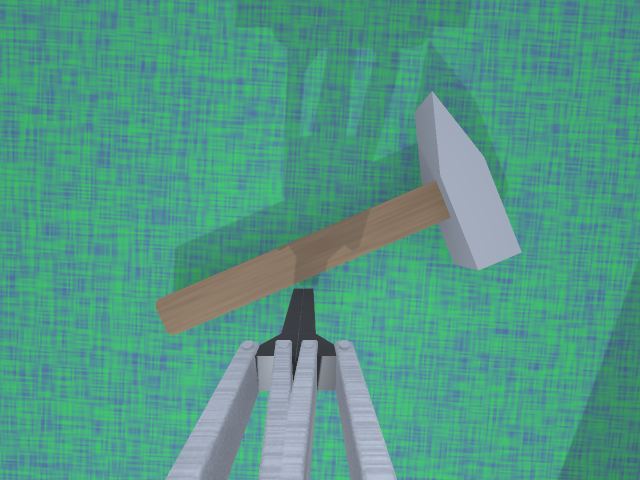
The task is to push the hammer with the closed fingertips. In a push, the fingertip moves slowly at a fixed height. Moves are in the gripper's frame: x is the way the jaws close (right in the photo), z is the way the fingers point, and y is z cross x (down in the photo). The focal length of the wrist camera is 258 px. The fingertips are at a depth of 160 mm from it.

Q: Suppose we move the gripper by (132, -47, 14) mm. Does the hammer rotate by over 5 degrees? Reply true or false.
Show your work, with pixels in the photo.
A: The push goes from (303, 302) to (517, 222).
In the photo, it goes mostly right.
The center of mass is at (443, 203).
The push's line passes below the center of mass.
Pushing right, below the center of mass, turns it counterclockwise.
Answer: true
